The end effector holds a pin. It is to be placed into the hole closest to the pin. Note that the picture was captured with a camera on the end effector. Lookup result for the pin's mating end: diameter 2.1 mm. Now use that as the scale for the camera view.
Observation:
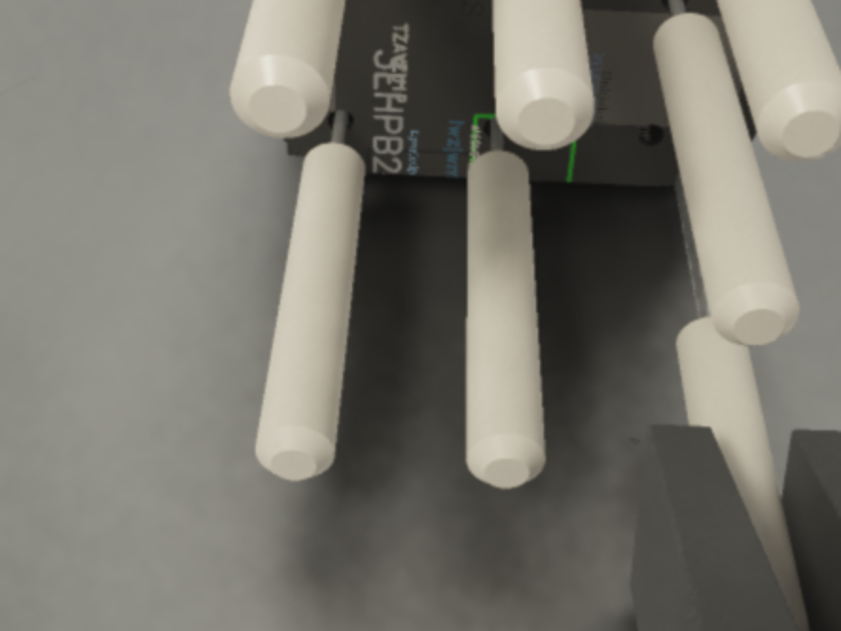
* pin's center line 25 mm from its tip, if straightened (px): (700, 274)
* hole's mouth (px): (650, 135)
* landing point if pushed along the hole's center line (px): (673, 146)
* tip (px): (679, 172)

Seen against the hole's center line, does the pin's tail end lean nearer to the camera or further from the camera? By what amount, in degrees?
1 degree further

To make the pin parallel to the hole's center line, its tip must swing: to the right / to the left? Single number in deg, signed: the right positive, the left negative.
-1
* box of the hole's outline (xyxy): [637, 124, 664, 145]
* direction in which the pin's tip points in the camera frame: [0.01, -0.63, 0.77]

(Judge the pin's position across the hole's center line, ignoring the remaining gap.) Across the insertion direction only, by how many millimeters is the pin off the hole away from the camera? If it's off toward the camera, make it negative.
+3.2 mm

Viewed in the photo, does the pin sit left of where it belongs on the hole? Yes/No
No

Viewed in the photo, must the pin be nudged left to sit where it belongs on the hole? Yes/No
Yes
